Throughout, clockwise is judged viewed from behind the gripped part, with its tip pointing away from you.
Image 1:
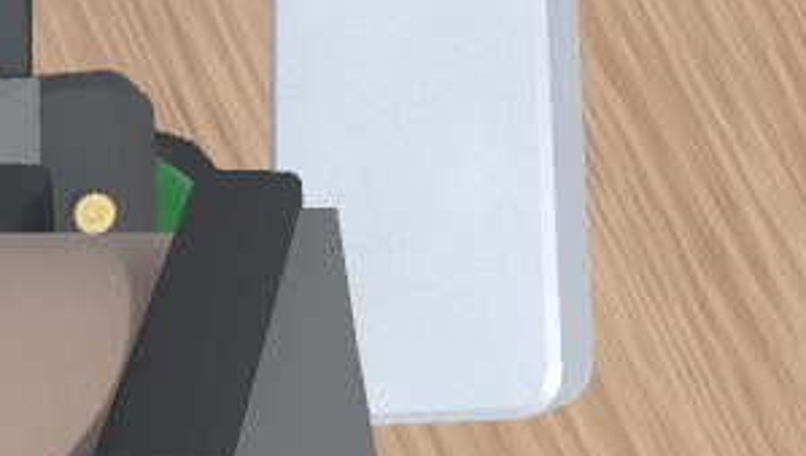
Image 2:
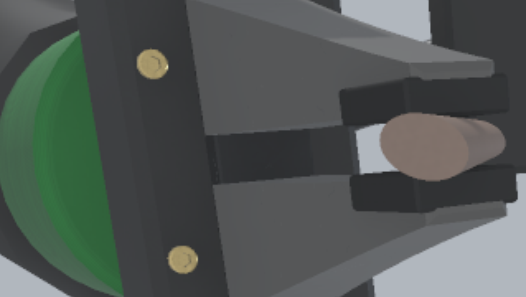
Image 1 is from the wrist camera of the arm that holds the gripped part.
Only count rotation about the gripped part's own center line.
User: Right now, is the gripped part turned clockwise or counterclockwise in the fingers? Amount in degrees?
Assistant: Counterclockwise, 20°
